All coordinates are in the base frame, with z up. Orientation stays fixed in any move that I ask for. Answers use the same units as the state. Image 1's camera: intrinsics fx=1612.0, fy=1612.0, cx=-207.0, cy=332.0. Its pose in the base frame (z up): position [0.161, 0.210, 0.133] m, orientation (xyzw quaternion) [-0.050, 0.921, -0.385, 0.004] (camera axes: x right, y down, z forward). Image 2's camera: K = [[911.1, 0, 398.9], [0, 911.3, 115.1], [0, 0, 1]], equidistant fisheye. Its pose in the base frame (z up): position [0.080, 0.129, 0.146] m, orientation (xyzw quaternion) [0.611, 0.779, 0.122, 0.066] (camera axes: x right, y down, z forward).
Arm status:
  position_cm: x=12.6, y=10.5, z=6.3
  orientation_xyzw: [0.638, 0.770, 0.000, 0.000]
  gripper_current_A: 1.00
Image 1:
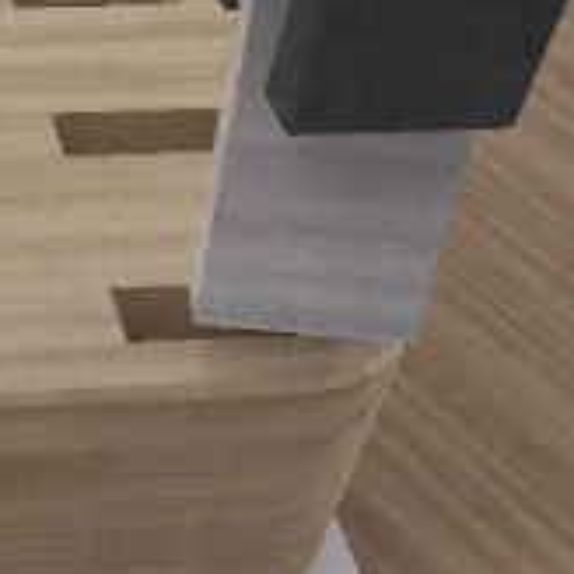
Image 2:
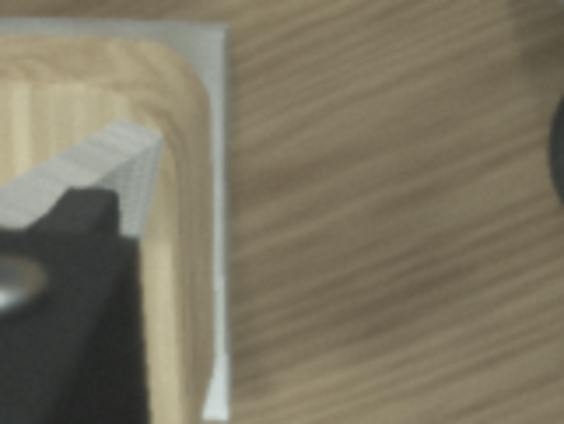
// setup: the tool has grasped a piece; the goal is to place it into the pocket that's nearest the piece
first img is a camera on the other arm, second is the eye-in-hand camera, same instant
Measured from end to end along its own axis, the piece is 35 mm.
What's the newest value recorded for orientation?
[0.638, 0.770, 0.000, 0.000]
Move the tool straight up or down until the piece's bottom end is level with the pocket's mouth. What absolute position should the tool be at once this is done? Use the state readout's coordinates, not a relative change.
x=12.6, y=10.5, z=6.0
